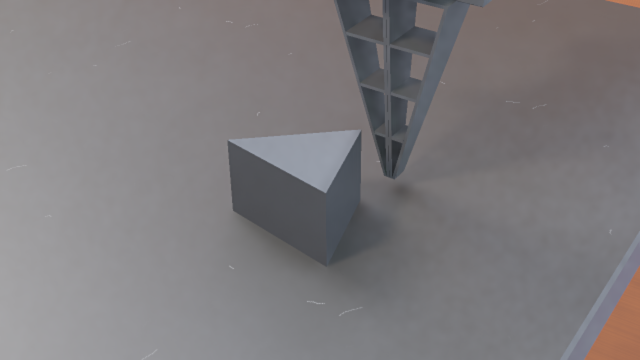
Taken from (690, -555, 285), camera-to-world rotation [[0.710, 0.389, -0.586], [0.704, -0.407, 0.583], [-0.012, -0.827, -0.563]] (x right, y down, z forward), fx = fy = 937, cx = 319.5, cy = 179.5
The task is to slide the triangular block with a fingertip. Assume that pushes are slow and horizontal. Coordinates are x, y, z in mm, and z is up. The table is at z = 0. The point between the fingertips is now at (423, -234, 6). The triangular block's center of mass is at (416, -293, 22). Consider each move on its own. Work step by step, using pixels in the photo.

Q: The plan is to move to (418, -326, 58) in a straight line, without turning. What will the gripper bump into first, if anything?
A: Path of the gripper's tip: (393, 173) to (254, 155)
Height above the table: 6 mm to 58 mm
After 19 mm, a finger hits the triangular block at (361, 129).
Answer: The triangular block

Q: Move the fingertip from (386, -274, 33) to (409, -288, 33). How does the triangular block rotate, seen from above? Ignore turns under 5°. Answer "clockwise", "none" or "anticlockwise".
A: Center of mass: (305, 189)
Path: (289, 133) to (303, 161)
Looking along the push, its line passes 2 mm left of the center of mass.
That leaves almost no lever to turn it.
Answer: none
